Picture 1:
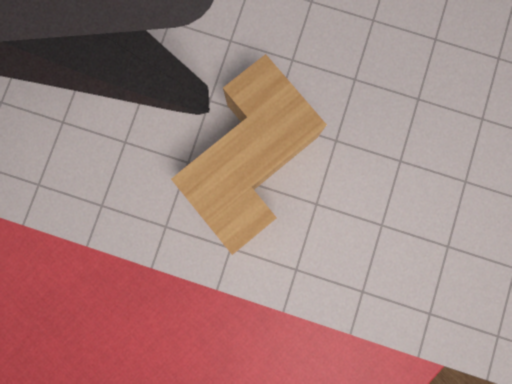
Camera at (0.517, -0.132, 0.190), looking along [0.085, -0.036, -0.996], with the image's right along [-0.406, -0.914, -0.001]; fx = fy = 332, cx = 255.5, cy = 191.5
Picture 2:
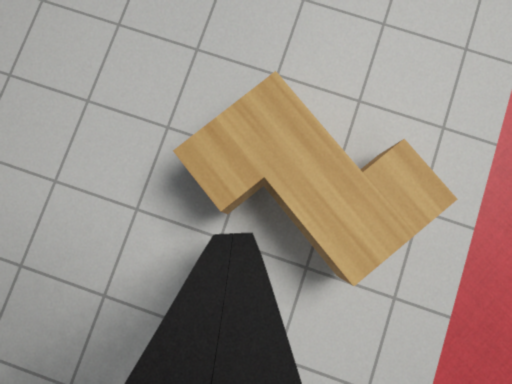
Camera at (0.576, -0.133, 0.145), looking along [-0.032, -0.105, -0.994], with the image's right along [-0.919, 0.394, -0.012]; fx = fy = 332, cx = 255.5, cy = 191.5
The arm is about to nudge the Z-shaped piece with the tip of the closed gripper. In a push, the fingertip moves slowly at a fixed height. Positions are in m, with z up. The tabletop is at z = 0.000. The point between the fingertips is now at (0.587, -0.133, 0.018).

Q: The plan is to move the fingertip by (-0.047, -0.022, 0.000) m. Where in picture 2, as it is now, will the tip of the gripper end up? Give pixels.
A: (322, 139)

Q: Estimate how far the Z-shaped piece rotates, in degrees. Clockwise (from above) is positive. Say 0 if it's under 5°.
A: 19

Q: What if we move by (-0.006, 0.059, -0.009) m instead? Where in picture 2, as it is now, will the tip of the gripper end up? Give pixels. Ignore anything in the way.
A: (308, 373)

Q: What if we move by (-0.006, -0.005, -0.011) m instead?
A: (245, 222)

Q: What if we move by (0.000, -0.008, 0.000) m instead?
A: (226, 221)

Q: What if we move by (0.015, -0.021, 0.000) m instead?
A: (177, 203)

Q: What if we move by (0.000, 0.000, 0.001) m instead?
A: (233, 239)
